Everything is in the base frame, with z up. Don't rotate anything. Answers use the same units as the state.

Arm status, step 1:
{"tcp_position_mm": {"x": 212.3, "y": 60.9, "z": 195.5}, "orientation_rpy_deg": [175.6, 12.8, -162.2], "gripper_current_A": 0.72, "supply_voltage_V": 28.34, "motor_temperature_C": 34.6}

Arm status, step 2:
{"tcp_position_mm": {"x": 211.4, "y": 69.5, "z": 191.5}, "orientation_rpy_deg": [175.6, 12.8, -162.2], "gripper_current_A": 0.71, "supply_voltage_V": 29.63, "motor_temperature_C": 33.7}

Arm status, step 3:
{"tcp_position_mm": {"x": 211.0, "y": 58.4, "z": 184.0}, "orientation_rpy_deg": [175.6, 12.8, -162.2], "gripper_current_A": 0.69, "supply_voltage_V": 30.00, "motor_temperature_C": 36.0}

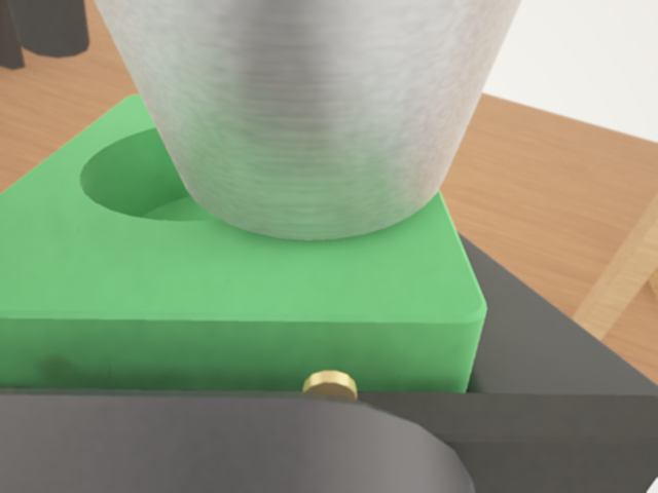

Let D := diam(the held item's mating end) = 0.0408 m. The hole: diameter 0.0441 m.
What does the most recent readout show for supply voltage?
30.00 V

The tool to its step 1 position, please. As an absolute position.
{"x": 212.3, "y": 60.9, "z": 195.5}
